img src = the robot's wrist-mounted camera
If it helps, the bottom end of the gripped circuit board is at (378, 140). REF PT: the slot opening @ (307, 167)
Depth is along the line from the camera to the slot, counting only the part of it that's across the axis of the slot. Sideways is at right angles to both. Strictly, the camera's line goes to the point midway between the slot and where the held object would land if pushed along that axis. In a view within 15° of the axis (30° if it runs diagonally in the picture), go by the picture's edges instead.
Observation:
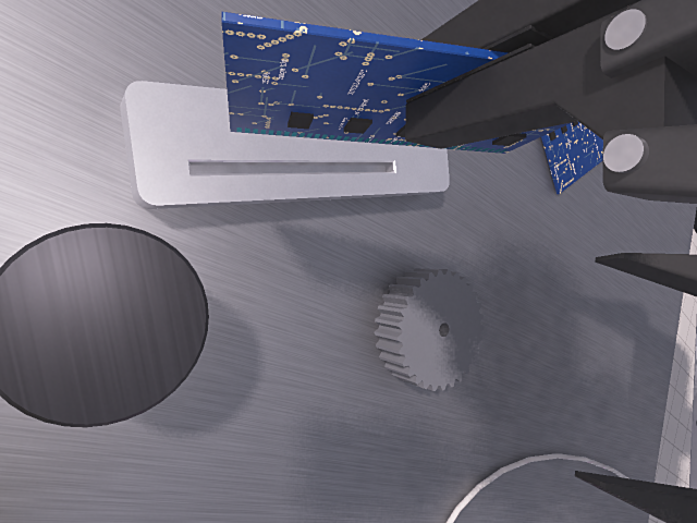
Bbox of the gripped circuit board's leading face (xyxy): [237, 126, 499, 153]
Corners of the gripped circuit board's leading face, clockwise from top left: (237, 126), (499, 148), (499, 153), (237, 132)
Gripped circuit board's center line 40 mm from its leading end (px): (443, 77)
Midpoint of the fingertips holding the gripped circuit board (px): (425, 100)
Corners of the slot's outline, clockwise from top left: (190, 161), (394, 162), (395, 171), (191, 174)
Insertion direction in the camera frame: [-0.56, -0.01, 0.83]
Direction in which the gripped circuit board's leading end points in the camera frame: [-0.24, 0.03, 0.97]
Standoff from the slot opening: 42.3 mm
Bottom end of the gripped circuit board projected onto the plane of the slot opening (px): (306, 167)
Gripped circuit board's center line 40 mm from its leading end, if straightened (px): (499, 96)
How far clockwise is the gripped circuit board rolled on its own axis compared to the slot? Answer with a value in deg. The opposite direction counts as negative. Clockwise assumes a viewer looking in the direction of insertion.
+8
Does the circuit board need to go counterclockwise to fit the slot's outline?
Yes
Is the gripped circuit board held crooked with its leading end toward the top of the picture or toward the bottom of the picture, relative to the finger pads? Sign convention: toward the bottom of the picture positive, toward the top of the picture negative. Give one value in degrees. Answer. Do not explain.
+2
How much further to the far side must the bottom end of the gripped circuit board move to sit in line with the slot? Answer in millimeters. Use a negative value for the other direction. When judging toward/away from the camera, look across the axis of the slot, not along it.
+0.3
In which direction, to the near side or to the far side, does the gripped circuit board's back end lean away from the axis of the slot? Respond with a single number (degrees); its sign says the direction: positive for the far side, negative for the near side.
-17
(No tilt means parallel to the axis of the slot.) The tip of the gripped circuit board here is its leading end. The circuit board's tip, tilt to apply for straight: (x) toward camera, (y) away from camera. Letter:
x
